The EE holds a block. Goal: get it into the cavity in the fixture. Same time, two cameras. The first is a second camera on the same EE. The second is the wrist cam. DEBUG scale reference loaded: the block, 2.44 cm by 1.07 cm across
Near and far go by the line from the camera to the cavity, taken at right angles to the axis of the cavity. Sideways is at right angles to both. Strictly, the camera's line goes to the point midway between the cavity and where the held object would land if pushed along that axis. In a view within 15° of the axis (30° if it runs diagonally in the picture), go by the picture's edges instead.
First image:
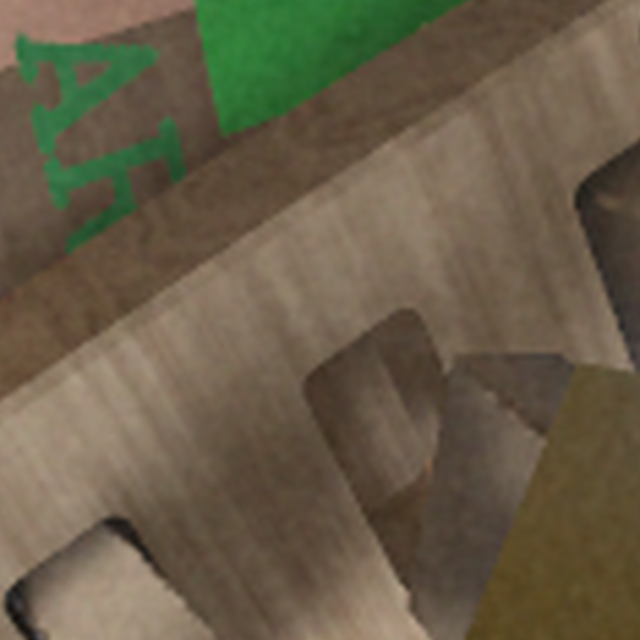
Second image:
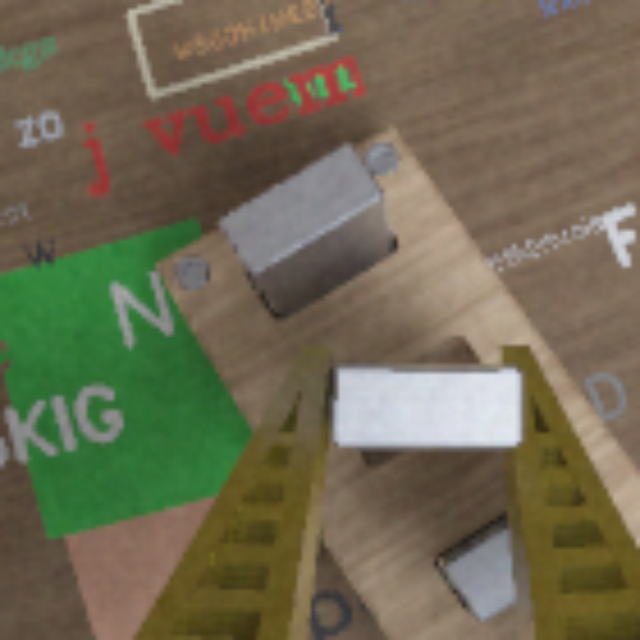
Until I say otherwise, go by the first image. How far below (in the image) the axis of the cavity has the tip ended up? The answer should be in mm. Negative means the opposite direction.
-1.3

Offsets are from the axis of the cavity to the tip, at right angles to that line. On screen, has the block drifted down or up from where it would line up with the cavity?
Up

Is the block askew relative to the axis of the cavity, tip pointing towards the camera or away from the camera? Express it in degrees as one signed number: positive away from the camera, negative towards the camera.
+5

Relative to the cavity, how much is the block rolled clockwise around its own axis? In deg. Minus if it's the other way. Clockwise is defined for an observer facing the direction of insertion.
+34

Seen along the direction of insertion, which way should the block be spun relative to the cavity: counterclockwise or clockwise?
It should be spun counterclockwise.

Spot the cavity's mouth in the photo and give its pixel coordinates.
(410, 454)

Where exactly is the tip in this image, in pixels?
(481, 484)

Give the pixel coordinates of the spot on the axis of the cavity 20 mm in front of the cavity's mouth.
(537, 539)

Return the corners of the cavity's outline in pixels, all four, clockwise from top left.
(295, 381), (413, 298), (511, 518), (407, 599)

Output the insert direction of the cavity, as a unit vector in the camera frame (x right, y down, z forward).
[-0.56, -0.27, 0.78]

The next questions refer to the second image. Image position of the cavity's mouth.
(416, 401)

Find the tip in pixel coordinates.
(406, 394)

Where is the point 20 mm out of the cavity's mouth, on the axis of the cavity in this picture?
(414, 389)

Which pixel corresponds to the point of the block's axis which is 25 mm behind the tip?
(415, 400)

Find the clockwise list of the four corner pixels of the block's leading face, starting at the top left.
(336, 365), (476, 366), (476, 422), (335, 421)

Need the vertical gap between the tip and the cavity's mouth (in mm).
11.2

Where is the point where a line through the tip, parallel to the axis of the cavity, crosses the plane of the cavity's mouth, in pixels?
(408, 400)

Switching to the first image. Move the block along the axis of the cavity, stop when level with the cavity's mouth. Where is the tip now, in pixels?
(413, 439)

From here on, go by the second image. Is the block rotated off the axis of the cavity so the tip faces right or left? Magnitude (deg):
4 deg left
